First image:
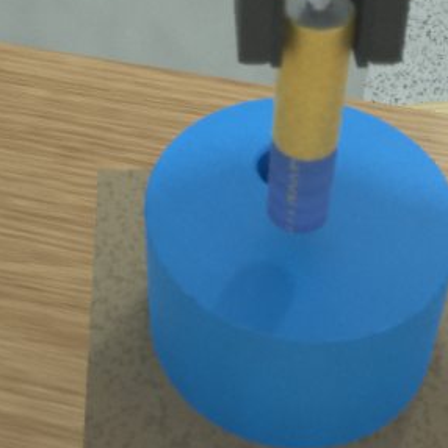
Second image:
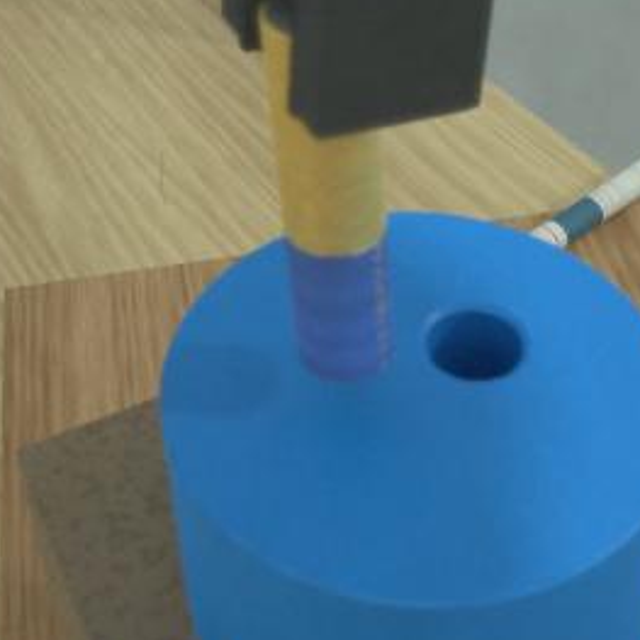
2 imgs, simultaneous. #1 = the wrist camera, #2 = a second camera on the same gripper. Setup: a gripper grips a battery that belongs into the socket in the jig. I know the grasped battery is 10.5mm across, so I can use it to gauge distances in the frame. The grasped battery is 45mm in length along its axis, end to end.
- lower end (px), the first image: (297, 210)
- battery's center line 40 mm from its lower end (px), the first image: (316, 29)
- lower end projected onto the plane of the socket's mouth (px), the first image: (295, 232)
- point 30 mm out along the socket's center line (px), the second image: (476, 127)
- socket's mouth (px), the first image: (285, 165)
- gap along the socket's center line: 6 mm
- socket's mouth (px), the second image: (473, 340)
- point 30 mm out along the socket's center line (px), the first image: (295, 41)
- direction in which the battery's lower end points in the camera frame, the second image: [0.13, 0.84, 0.52]
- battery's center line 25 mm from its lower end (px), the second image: (329, 168)

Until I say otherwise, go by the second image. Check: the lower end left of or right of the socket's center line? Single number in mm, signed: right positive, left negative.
-14
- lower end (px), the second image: (345, 349)

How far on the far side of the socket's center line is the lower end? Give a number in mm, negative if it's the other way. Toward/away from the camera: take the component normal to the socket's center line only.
-7

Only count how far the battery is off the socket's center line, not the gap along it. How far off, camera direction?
7 mm too close to the camera.
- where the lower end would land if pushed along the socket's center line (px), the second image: (347, 387)

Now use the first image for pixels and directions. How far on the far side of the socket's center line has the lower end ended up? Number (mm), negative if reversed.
-16

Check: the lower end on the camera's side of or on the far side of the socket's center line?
camera's side
